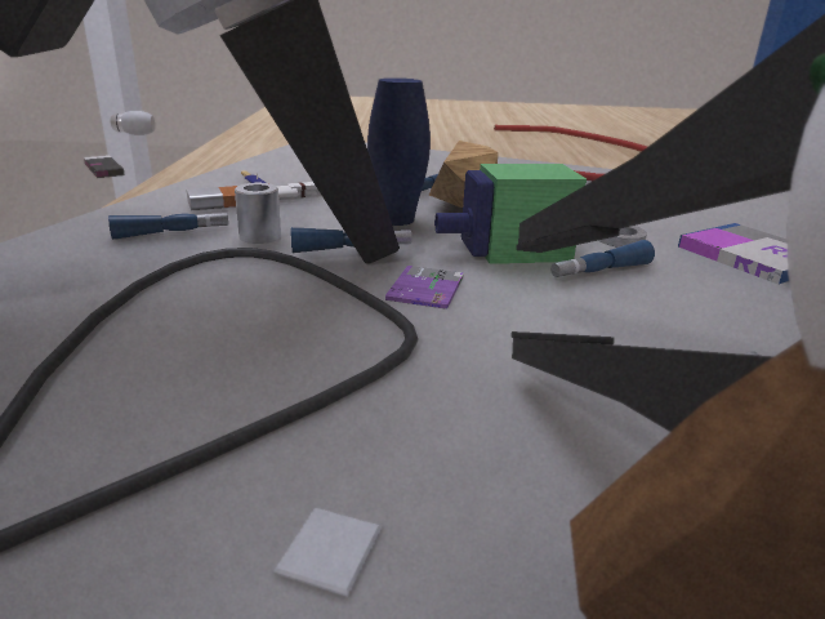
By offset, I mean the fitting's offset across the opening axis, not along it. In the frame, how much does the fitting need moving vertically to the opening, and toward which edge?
6 mm, toward the top edge
